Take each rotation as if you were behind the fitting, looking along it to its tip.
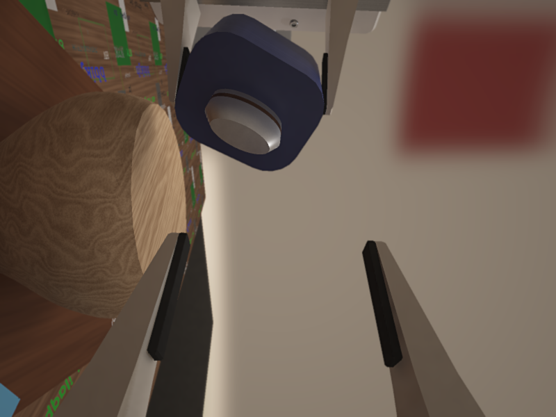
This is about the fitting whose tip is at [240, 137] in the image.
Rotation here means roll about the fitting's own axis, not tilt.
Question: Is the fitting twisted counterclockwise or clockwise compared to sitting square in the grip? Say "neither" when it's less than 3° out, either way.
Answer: Counterclockwise
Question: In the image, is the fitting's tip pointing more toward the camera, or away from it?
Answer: Toward
